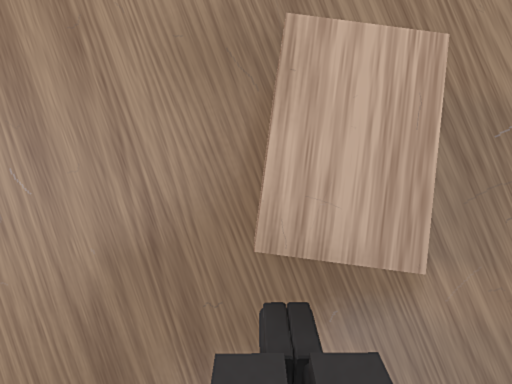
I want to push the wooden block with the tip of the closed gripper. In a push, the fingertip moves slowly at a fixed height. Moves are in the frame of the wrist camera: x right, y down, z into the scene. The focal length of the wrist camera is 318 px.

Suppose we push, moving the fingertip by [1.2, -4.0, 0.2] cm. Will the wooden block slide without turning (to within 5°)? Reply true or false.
true

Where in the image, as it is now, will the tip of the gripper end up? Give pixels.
[320, 204]

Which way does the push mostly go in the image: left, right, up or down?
up

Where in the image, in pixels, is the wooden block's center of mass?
[332, 155]

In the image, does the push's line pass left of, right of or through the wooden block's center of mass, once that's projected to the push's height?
Through it

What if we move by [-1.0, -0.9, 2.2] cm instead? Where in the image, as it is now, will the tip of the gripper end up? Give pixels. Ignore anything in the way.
[254, 278]
